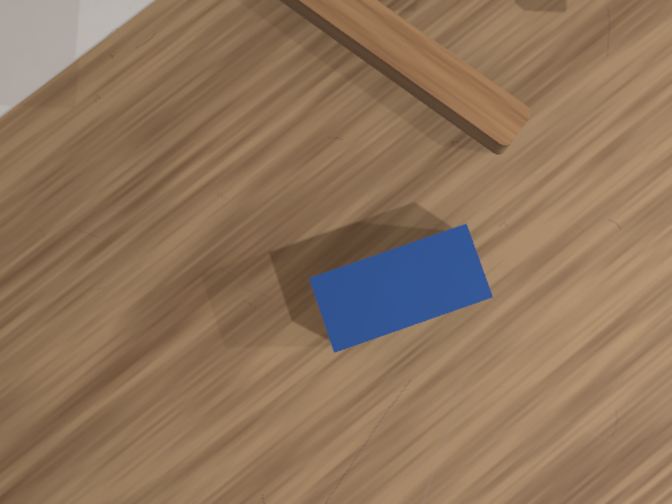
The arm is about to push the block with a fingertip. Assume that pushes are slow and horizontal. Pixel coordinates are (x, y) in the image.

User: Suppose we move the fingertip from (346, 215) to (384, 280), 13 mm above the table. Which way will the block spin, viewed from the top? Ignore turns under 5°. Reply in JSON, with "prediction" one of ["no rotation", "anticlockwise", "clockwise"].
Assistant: {"prediction": "anticlockwise"}
